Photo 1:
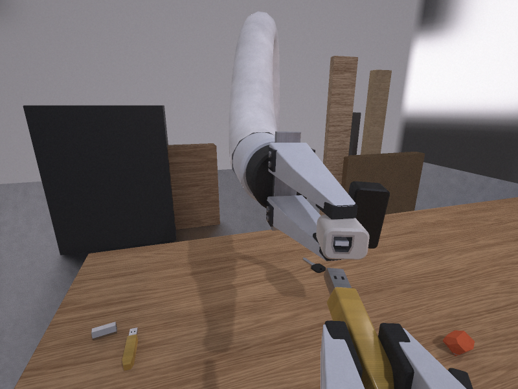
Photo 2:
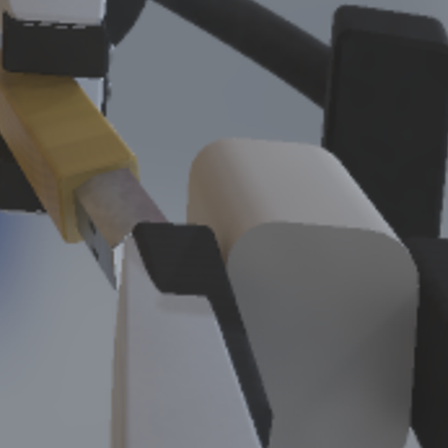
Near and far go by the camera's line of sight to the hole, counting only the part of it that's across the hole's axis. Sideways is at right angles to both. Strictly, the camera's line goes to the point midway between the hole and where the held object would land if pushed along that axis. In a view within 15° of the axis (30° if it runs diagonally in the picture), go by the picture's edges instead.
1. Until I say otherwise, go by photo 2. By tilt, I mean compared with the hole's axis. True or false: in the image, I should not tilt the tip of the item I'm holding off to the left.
False

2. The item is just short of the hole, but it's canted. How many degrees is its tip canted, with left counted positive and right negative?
-13°

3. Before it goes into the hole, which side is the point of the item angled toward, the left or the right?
It's angled toward the right.

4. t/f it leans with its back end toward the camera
true

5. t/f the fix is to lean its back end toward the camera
false

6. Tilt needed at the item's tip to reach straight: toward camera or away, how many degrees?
Toward, 15°

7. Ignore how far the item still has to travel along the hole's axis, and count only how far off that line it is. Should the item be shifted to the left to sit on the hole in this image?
No

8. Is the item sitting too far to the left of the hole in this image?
Yes
